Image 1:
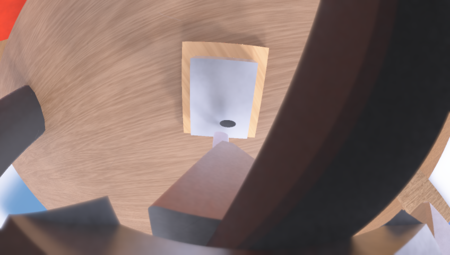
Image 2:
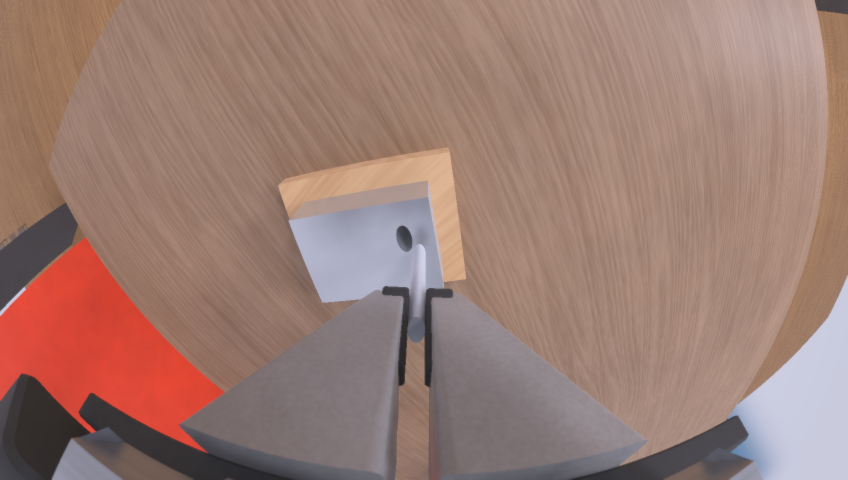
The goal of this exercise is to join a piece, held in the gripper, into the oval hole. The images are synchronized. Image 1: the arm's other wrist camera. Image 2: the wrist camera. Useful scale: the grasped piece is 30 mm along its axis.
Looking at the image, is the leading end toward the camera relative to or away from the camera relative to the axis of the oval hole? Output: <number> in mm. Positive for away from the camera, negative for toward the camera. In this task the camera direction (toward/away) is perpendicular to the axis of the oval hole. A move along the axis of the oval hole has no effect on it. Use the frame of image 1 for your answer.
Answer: 3.9
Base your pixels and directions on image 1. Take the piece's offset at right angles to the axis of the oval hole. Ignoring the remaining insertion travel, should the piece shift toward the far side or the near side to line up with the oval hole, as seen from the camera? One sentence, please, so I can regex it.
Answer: It should shift toward the near side.
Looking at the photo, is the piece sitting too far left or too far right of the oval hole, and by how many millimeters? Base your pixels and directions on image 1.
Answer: Too far left, 3.5 mm
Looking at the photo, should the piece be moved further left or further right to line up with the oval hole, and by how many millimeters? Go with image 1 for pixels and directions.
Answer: Further right, 3.5 mm
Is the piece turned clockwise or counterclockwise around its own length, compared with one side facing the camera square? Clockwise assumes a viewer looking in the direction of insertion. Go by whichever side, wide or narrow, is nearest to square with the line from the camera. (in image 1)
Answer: clockwise
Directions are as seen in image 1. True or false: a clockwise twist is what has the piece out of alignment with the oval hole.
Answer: True
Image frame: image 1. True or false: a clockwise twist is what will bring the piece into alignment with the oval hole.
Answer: False
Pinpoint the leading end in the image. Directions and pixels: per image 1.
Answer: [221, 134]
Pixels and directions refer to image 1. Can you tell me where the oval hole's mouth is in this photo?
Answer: [227, 123]
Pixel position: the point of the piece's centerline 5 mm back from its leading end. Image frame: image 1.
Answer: [221, 139]
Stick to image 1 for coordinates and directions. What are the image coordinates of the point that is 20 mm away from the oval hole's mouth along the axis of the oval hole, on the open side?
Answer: [228, 144]
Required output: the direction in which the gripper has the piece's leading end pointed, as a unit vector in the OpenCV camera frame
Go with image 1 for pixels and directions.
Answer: [-0.01, -0.48, 0.88]
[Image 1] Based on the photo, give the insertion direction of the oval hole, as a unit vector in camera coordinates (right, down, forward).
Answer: [-0.01, -0.48, 0.88]
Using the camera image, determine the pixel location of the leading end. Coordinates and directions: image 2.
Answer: [419, 256]
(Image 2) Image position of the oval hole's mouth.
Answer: [404, 239]
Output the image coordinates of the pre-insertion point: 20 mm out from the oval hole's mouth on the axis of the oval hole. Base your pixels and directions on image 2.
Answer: [399, 278]
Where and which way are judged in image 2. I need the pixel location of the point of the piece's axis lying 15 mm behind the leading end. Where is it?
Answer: [417, 288]
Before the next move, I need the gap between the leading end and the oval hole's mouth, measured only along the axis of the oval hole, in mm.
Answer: 5.6
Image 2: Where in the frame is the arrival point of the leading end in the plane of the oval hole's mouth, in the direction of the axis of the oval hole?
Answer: [419, 246]
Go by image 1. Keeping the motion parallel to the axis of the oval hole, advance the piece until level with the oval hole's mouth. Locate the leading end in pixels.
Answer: [221, 129]
